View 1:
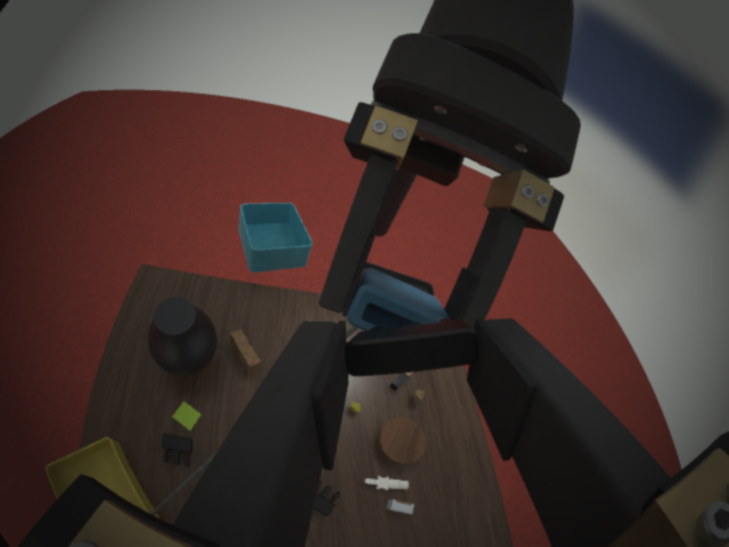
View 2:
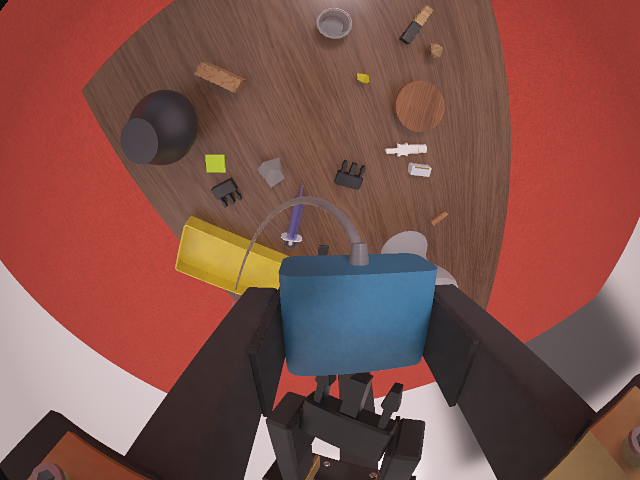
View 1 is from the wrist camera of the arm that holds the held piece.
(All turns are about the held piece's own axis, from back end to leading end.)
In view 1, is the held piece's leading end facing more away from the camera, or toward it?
away
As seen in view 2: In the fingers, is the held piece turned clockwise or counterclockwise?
clockwise
